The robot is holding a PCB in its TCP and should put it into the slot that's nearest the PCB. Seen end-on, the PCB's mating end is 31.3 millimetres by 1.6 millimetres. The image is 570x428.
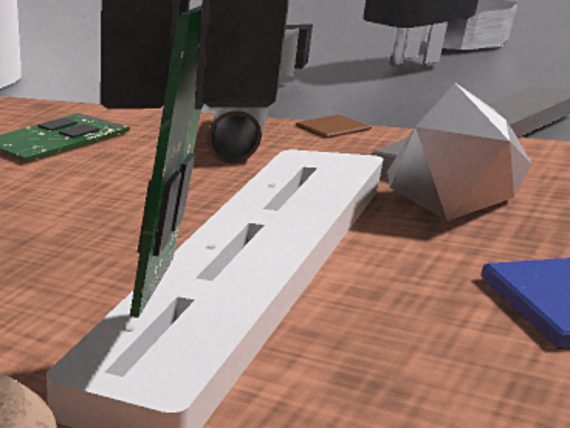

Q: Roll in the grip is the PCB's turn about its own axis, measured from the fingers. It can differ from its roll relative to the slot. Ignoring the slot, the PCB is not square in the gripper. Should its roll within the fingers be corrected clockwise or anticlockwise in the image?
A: Anticlockwise
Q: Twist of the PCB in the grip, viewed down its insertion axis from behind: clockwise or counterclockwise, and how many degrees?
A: Clockwise 2.6°
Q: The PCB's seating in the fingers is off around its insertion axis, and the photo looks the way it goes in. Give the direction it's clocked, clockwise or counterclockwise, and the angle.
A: clockwise, 2.6°
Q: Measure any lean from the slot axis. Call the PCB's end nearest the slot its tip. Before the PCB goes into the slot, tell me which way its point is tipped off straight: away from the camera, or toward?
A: Toward
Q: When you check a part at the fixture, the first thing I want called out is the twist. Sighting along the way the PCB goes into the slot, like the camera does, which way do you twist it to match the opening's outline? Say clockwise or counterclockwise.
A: clockwise
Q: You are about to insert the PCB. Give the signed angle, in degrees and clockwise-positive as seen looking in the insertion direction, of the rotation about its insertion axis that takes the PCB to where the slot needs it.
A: +12.2°
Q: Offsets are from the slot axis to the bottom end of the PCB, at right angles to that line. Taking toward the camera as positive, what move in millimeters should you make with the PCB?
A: -4.1 mm
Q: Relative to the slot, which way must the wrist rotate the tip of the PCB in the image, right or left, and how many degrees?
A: Right, 7.5 degrees
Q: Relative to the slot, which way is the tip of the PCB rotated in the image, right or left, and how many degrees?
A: Left, 7.5 degrees
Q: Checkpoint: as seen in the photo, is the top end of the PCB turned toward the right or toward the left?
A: right
